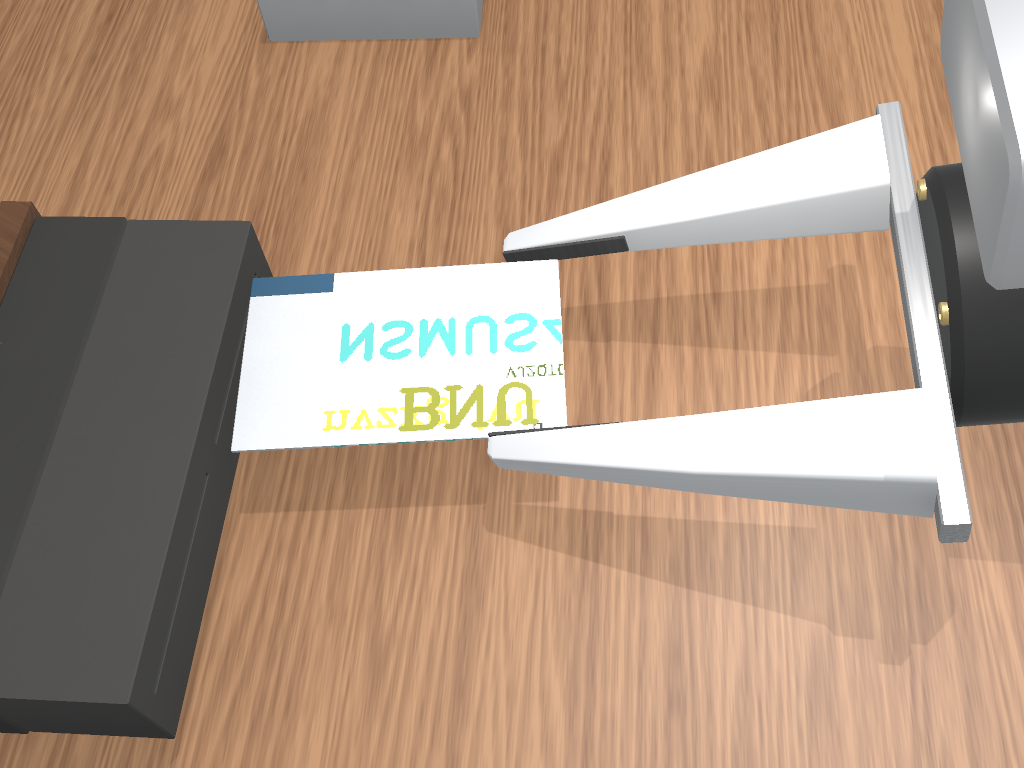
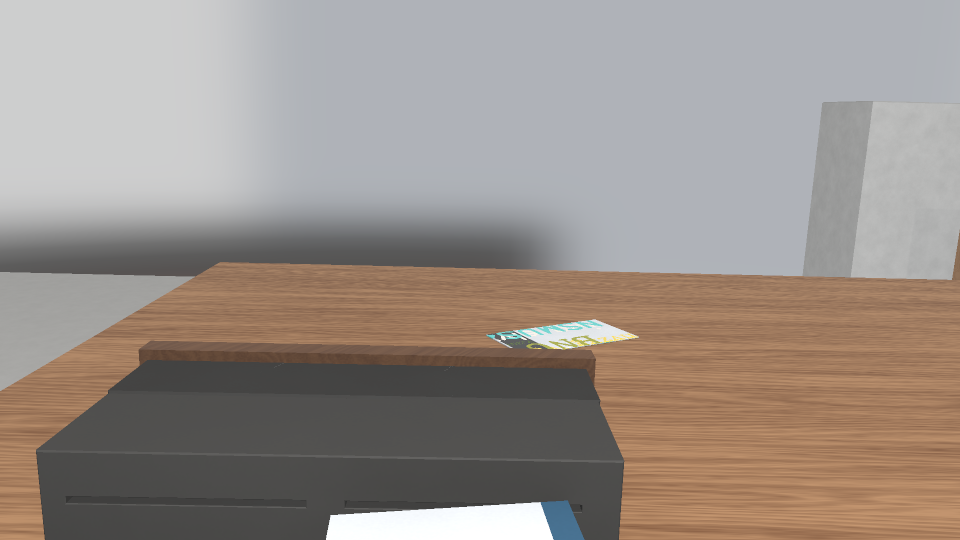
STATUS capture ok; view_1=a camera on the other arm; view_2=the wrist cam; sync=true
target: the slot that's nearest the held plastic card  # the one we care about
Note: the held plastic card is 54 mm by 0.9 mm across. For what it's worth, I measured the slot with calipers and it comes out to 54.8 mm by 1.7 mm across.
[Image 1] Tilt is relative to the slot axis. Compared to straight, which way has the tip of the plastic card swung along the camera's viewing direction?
Toward the camera
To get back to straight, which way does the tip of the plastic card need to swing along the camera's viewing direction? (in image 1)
Away from the camera
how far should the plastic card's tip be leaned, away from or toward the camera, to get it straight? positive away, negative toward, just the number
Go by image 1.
+2°
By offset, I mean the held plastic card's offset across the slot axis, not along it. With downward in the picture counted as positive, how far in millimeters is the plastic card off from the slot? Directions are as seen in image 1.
+2.1 mm
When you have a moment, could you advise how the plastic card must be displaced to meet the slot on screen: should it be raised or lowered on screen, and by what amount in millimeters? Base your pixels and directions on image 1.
Raised, 2.1 mm
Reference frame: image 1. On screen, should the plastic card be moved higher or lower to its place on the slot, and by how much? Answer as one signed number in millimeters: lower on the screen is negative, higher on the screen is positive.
+2.1 mm
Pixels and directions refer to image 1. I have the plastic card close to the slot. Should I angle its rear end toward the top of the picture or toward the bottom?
Bottom
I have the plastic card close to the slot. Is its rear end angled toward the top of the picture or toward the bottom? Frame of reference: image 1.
Top
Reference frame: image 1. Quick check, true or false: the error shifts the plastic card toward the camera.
True
